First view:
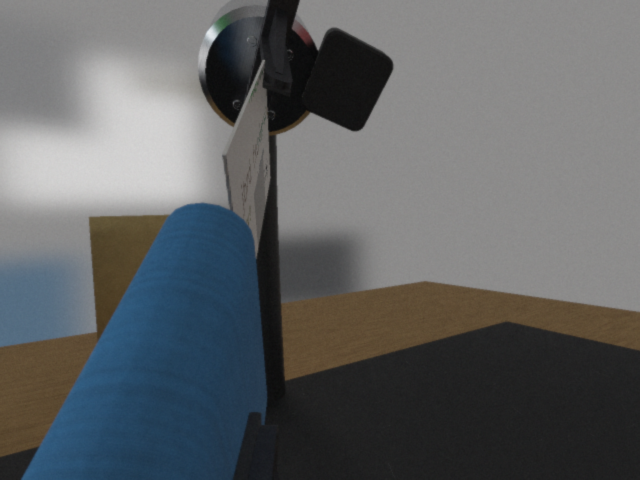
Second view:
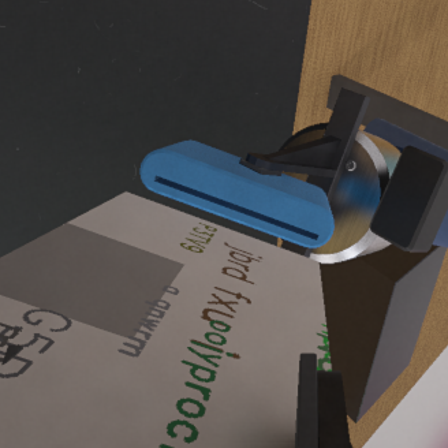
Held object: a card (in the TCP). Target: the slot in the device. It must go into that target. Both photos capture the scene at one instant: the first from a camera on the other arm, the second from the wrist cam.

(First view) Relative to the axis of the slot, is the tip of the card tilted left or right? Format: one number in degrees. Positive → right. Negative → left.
+1

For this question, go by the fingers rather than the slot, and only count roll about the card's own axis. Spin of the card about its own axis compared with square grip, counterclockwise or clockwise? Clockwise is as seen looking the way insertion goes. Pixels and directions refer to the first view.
clockwise

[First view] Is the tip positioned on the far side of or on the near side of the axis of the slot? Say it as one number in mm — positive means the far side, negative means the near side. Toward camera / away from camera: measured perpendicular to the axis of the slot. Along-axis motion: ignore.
+0.3
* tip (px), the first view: x=236, y=249
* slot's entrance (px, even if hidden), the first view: x=215, y=328
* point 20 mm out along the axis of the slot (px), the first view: x=232, y=263
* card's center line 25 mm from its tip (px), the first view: x=249, y=198
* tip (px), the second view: x=223, y=228
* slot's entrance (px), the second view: x=237, y=208
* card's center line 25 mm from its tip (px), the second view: x=204, y=259
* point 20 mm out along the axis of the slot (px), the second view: x=227, y=223
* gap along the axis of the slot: 25.5 mm
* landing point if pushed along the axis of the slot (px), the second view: x=236, y=208
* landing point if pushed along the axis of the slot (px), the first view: x=215, y=329

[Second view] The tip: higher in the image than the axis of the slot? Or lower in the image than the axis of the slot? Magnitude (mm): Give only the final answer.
higher, 0.1 mm

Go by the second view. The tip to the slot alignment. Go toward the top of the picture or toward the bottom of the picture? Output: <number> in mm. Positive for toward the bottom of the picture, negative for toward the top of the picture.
+0.1

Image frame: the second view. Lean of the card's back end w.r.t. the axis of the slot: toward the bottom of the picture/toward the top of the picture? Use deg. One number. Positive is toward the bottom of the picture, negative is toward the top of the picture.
+1

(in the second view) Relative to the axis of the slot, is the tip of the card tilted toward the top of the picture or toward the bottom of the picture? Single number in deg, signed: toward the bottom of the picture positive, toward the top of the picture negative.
-1
